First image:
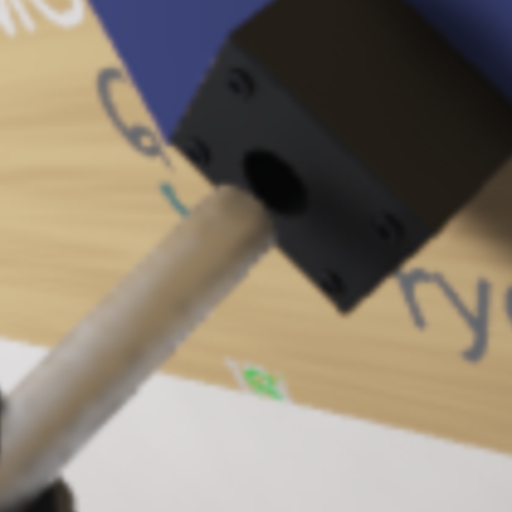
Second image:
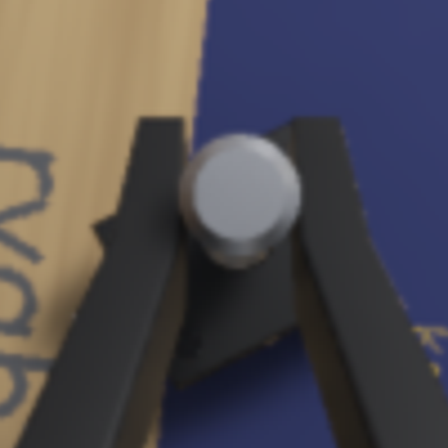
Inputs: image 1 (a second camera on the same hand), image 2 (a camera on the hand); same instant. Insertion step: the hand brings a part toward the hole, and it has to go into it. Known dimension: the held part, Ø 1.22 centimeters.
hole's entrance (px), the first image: (274, 183)
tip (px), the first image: (246, 214)
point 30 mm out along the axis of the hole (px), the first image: (143, 303)
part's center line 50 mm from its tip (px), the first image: (26, 440)
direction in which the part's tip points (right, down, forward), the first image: [0.65, -0.68, 0.36]
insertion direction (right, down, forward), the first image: [0.70, -0.66, 0.29]
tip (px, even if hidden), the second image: (238, 231)
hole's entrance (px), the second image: (239, 234)
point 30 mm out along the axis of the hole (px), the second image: (242, 206)
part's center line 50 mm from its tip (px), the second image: (238, 210)
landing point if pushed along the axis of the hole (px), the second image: (237, 238)
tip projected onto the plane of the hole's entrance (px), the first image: (278, 185)
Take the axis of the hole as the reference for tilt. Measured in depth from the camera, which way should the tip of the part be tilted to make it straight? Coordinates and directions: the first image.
Toward the camera
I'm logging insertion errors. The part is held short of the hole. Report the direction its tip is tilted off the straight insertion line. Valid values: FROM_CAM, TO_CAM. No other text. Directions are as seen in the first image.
FROM_CAM
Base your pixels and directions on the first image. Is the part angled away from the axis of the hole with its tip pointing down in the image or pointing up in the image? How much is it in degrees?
up, 3 degrees
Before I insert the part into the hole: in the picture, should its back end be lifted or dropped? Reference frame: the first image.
Lifted
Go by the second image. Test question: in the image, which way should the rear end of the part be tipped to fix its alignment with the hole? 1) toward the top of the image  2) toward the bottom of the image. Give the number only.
1
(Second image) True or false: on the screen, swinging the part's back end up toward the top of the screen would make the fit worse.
False
